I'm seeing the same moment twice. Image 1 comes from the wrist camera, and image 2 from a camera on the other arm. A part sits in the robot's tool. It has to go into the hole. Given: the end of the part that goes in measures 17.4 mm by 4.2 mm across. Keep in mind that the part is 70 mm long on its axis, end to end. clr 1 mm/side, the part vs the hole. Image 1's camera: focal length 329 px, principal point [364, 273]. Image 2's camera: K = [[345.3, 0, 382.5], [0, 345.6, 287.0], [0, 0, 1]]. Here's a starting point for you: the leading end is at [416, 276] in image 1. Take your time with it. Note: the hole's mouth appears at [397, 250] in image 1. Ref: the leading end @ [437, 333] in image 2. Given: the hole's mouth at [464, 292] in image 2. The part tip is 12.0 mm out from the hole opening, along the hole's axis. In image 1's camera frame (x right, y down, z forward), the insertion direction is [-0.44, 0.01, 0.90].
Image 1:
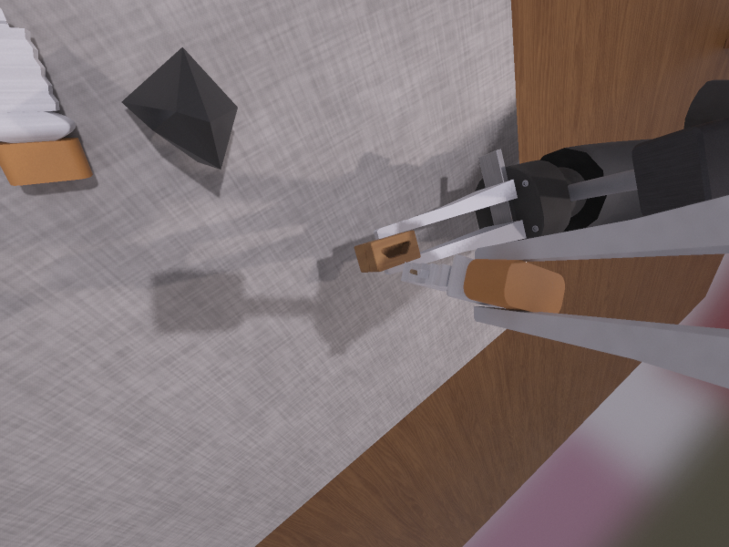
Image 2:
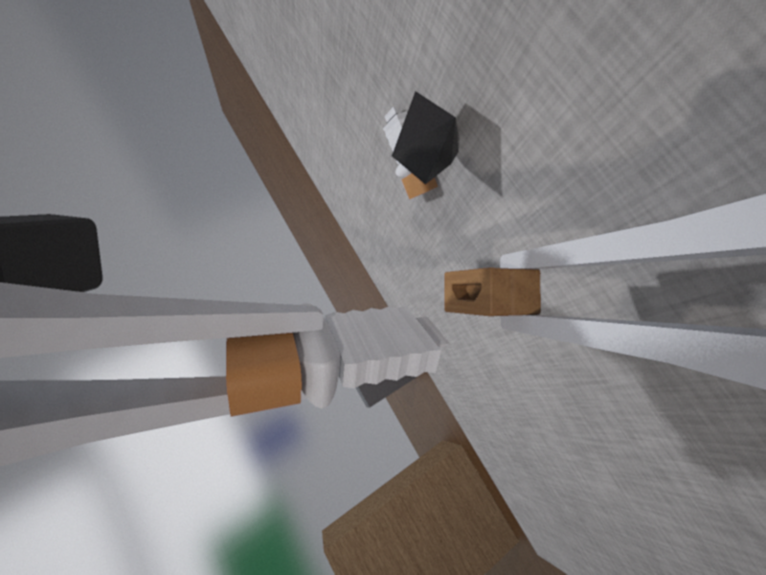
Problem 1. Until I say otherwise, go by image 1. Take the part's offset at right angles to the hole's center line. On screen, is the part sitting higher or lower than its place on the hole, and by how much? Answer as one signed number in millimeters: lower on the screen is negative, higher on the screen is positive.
-15.1 mm

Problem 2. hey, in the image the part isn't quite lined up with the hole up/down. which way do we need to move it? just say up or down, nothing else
up

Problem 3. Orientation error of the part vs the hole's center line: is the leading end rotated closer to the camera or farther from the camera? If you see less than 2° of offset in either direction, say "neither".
neither

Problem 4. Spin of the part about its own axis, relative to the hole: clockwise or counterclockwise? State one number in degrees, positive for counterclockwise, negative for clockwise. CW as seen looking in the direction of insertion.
-30

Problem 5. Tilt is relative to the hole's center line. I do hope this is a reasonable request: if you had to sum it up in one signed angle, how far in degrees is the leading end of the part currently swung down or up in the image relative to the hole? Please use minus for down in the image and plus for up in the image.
+4°

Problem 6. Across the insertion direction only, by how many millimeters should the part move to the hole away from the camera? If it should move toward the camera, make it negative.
-3.2 mm
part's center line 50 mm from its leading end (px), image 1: [490, 284]
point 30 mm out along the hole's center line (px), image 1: [430, 245]
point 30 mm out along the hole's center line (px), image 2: [392, 292]
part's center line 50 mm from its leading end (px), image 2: [298, 353]
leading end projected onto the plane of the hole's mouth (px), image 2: [464, 332]
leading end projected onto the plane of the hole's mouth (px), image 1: [403, 276]
